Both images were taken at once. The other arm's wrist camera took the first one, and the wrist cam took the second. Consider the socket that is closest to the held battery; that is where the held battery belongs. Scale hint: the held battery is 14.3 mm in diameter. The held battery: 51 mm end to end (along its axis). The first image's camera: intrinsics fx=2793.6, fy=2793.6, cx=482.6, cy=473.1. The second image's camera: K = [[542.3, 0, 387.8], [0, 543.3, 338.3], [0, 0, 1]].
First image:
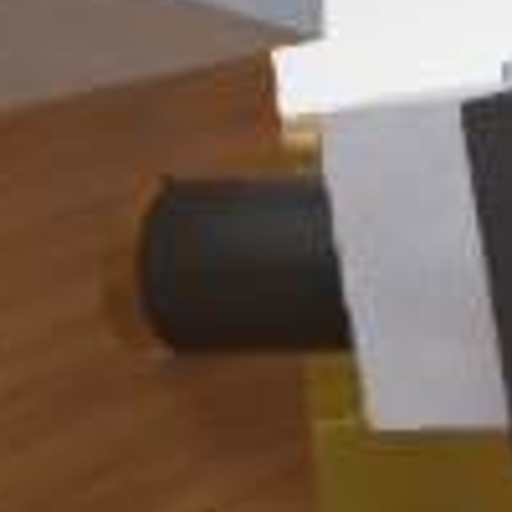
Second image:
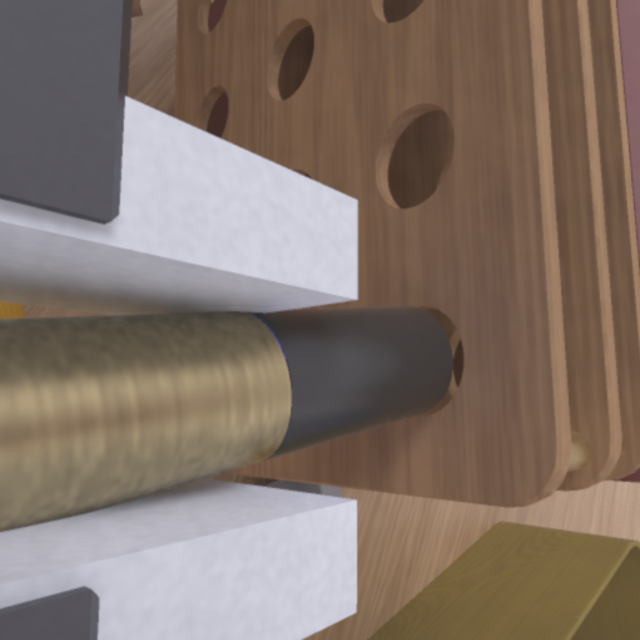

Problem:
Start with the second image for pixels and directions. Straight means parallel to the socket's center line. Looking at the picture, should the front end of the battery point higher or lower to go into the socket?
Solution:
lower
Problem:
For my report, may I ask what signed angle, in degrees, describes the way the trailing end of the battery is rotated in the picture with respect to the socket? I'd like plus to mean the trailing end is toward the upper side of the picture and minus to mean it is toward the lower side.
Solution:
-8°
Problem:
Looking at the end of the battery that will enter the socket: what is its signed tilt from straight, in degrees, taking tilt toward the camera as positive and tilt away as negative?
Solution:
-5°
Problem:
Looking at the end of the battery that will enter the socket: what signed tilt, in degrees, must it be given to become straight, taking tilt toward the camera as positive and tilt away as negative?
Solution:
5°
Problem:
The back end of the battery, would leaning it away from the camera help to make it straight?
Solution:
Yes
